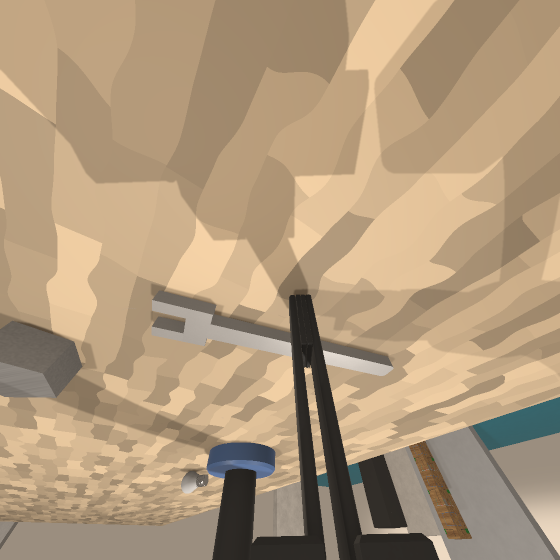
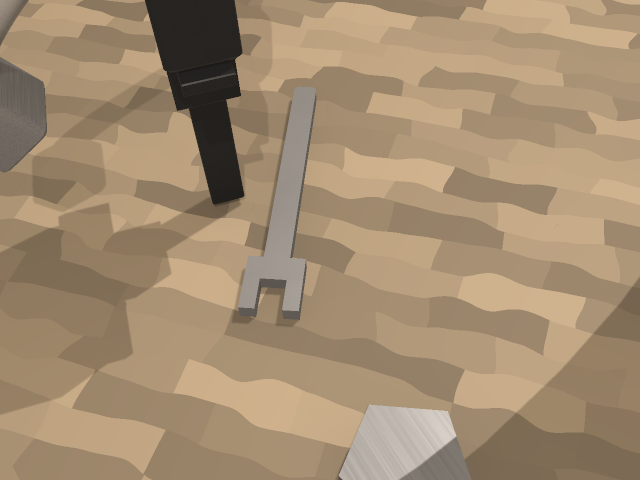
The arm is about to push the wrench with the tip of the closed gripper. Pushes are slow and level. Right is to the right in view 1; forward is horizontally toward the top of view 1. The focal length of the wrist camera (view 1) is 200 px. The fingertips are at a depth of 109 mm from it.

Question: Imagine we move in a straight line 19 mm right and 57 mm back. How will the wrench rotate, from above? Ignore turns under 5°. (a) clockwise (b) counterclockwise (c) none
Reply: a
